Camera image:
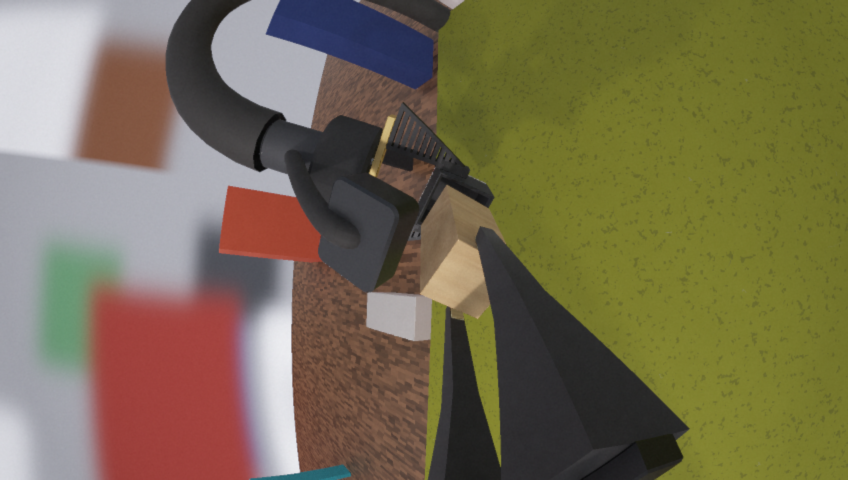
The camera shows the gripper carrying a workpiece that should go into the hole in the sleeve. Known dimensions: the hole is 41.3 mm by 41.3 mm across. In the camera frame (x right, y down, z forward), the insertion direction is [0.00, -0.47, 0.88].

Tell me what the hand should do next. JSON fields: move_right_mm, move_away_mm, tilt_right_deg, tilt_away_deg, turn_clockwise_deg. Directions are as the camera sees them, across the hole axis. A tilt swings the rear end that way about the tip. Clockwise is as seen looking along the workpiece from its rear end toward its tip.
{"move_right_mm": 0.6, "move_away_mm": 4.3, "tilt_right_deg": 0, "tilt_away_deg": 0, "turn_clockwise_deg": -5}

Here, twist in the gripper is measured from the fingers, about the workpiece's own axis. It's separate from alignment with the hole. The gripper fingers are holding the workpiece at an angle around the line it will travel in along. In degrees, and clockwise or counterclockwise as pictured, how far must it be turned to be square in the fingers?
13.7 degrees, counterclockwise

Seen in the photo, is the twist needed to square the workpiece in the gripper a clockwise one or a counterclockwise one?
It's a counterclockwise twist.

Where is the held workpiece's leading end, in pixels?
(455, 217)

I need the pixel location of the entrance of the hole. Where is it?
(454, 210)

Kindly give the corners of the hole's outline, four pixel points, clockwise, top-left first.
(442, 177), (489, 199), (465, 241), (419, 222)

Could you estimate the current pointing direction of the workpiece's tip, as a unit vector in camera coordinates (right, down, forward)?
[0.00, -0.47, 0.88]

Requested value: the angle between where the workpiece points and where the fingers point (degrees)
0.0°

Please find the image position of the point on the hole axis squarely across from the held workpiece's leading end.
(457, 222)

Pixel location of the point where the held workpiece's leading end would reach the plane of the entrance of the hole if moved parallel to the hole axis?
(452, 205)

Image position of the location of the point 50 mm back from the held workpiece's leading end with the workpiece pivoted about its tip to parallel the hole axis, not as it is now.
(462, 252)
